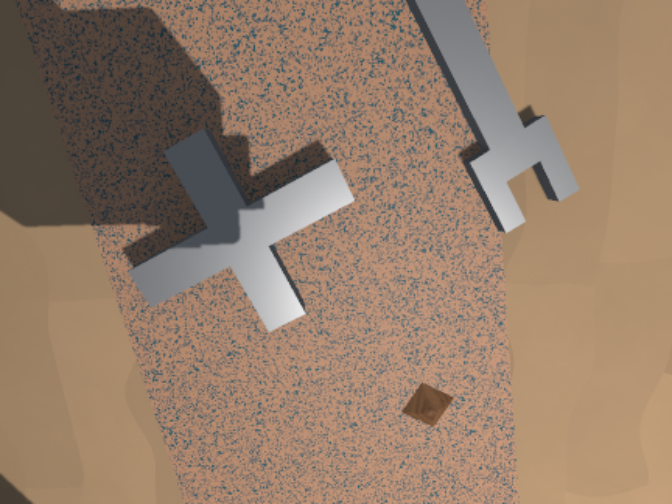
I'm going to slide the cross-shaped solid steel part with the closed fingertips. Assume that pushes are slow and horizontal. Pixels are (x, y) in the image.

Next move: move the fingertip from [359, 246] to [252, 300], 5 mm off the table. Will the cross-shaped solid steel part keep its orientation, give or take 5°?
No
